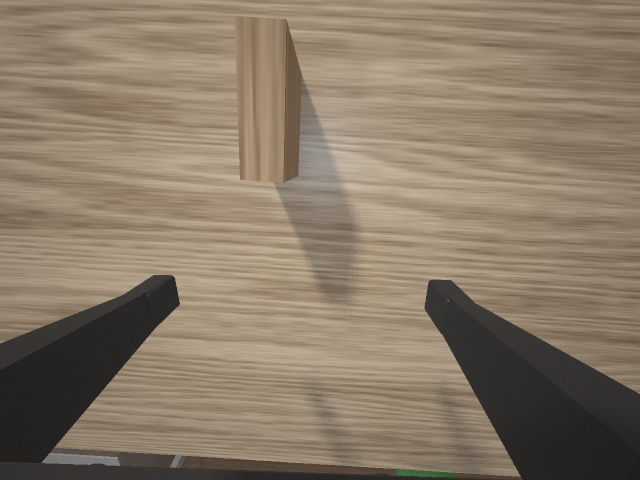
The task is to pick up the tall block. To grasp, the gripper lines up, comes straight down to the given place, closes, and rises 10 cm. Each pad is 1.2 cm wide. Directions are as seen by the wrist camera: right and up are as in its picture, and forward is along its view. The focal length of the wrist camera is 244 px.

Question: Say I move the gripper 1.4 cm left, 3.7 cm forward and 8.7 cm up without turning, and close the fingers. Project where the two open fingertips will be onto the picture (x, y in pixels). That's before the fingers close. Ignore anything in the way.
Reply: (191, 124) and (372, 125)

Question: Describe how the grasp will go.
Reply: It's held firmly, and lifts cleanly.
